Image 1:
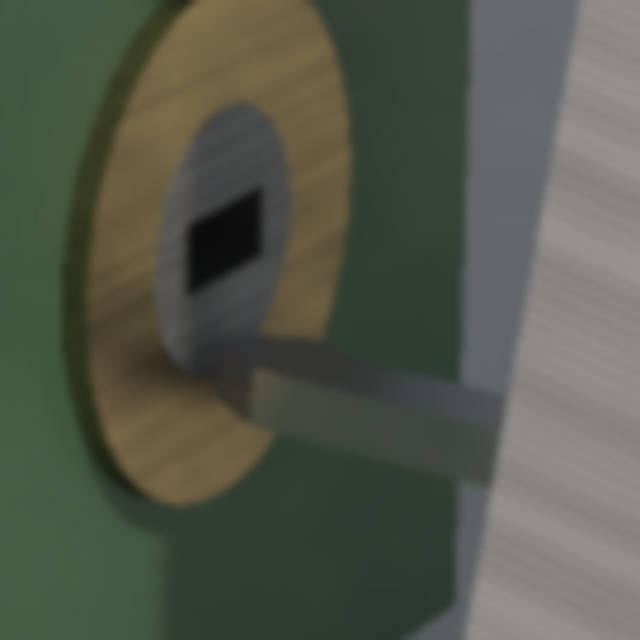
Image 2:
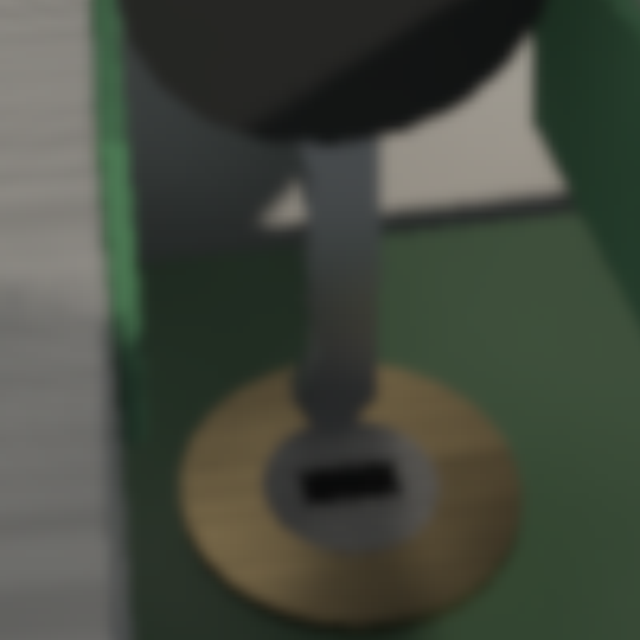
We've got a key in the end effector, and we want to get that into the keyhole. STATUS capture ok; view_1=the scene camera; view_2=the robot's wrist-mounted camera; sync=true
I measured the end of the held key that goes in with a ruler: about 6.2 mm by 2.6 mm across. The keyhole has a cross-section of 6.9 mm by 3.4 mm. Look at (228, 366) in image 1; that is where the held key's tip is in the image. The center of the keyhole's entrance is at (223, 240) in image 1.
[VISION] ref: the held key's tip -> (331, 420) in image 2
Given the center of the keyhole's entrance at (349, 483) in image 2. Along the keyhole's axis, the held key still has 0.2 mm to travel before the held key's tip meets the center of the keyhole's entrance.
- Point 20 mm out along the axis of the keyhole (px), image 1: (629, 318)
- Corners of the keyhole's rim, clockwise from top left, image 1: (184, 224), (262, 183), (261, 256), (184, 298)
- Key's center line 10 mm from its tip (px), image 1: (424, 416)
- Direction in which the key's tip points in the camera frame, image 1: [-0.88, -0.26, 0.40]
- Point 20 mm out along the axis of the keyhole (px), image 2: (351, 267)
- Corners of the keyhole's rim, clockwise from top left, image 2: (296, 471), (393, 459), (404, 496), (305, 508)
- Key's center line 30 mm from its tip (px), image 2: (332, 74)
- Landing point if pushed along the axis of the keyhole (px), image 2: (331, 422)
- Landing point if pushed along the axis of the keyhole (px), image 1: (224, 365)
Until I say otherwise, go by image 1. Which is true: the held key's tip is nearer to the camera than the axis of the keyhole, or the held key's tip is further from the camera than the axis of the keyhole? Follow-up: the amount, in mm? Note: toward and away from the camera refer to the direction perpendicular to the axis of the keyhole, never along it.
Further, 2.3 mm
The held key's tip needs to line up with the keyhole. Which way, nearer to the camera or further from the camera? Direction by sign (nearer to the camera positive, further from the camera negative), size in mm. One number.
2.3
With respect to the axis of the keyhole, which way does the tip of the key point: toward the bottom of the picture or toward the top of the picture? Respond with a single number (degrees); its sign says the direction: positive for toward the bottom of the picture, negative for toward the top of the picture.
-3
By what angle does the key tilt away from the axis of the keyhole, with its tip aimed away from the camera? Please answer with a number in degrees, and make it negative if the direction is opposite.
0
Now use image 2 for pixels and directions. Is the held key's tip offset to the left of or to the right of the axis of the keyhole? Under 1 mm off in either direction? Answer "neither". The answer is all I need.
Left
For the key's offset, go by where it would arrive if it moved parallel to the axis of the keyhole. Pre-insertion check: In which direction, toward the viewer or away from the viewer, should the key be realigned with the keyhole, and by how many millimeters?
Toward the viewer, 5.7 mm
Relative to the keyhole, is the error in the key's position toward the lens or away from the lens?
Away from the lens
